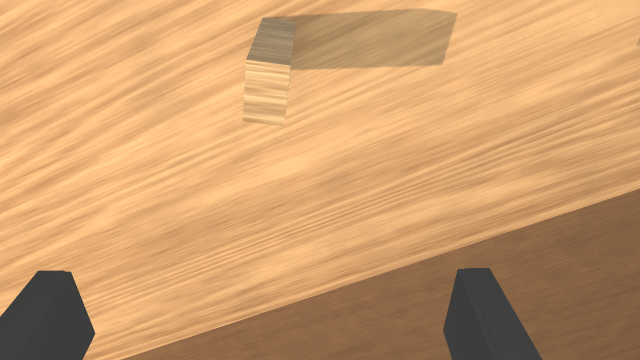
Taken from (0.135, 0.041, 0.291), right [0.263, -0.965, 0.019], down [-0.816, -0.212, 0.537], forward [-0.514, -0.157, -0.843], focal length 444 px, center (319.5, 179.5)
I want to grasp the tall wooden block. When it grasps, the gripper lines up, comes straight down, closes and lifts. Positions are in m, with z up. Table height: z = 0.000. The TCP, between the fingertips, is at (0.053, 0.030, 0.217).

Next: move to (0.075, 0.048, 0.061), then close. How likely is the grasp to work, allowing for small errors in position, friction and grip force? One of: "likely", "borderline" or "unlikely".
borderline

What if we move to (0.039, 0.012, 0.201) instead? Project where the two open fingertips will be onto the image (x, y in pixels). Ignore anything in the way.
(174, 304) and (471, 302)
